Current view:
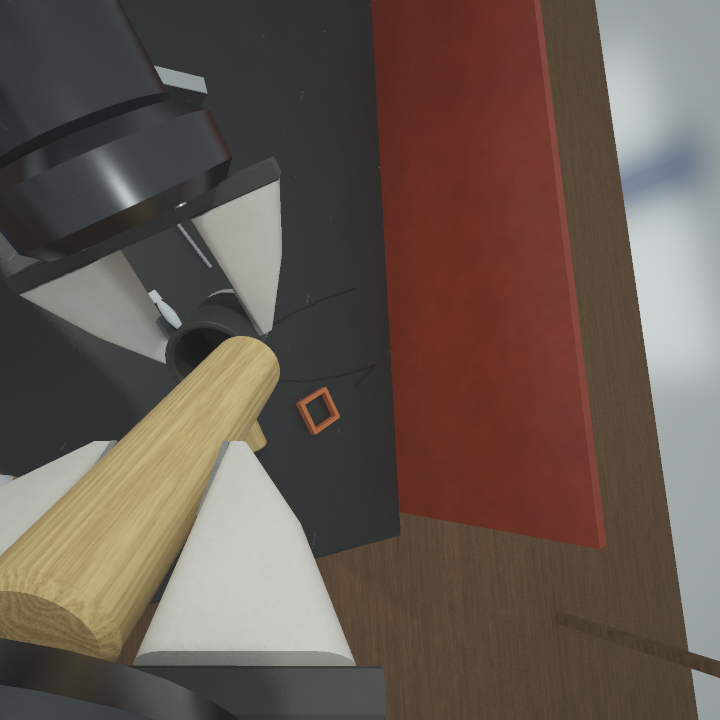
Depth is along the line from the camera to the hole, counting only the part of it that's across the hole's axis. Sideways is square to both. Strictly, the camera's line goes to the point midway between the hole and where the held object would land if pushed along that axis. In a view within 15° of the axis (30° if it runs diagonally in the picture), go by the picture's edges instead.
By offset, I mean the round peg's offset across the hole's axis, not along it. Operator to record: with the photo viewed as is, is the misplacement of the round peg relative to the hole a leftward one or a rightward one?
Rightward

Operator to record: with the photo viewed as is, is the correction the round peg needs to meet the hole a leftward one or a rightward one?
Leftward

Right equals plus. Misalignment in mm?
13 mm

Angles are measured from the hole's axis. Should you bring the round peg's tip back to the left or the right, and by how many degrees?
The left, 7°
